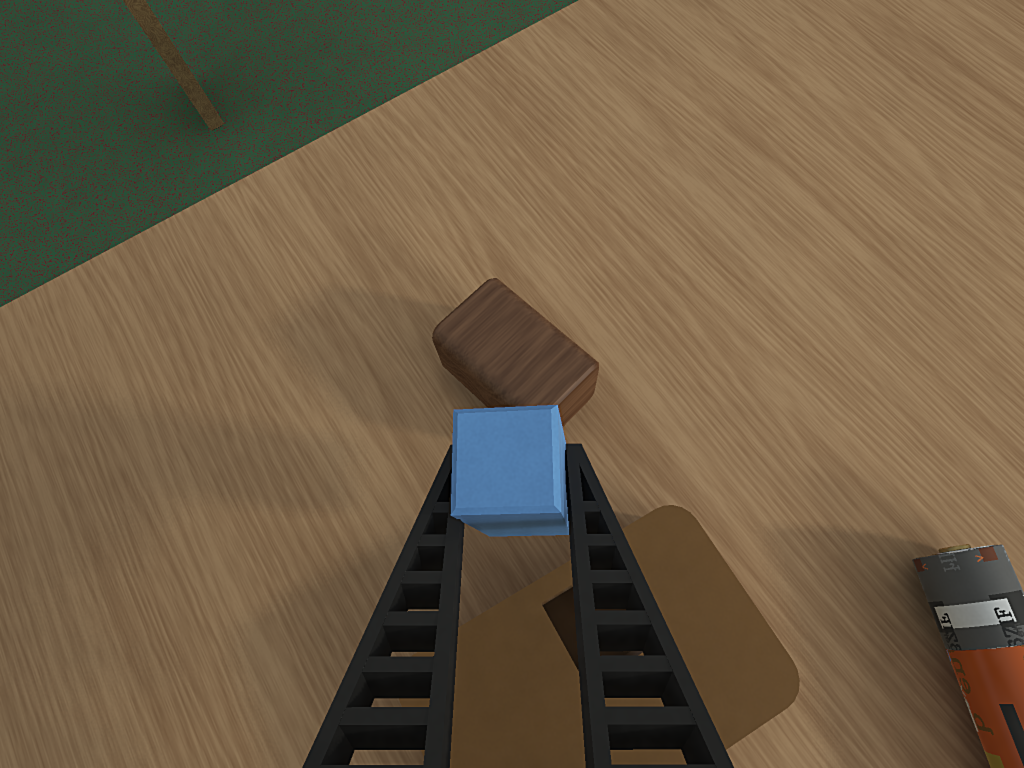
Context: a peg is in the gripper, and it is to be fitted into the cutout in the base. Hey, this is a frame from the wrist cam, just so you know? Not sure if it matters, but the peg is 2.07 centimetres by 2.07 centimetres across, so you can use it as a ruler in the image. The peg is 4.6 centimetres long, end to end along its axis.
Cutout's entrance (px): [601, 620]
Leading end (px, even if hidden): [530, 495]
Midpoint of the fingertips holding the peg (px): [516, 454]
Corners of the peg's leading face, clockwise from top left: [495, 461], [564, 459], [566, 530], [495, 532]
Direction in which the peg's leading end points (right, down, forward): [0.13, 0.32, 0.94]
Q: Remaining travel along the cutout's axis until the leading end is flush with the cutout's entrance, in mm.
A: Hard to tell when looking along the axis: probably 0 to 9 mm. A look from the side would help.
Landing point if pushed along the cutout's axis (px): [530, 498]
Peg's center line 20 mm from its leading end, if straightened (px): [527, 477]
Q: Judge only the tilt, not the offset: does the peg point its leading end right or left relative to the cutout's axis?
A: Right
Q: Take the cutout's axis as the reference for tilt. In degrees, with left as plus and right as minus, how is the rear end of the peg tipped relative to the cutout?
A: +5°
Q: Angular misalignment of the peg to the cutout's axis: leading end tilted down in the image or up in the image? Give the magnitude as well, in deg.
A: 3° up
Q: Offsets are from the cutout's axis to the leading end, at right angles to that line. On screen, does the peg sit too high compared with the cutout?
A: Yes
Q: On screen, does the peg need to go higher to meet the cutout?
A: No
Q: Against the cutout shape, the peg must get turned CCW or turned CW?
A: CCW
